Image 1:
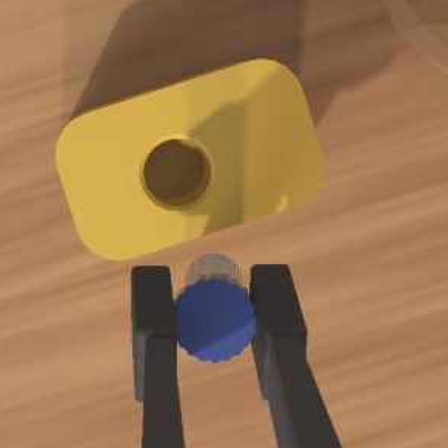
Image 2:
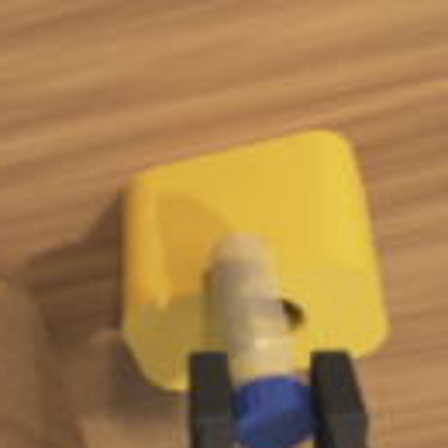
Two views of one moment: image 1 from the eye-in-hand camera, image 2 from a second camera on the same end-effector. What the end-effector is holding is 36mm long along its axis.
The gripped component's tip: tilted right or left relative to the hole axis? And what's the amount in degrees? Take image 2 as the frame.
5 degrees left

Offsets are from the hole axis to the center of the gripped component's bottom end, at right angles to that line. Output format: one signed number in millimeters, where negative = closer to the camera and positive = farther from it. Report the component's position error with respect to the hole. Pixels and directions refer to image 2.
-20
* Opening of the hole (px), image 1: (177, 172)
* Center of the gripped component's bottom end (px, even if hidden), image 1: (213, 280)
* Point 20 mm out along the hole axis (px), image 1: (185, 181)
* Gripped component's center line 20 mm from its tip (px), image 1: (213, 300)
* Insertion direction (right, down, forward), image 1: [-0.01, -0.07, 1.00]
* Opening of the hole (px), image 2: (268, 322)
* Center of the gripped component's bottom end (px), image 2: (237, 251)
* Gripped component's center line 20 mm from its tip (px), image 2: (256, 344)
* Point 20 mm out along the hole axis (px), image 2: (276, 413)
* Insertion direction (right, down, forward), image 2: [-0.01, -0.74, 0.67]
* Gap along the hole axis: 1 mm
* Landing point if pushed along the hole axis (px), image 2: (237, 249)
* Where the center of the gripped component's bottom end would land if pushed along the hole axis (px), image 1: (213, 280)

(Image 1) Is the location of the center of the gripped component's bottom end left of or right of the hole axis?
Right

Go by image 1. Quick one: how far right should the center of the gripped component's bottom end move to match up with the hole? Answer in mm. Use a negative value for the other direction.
-7
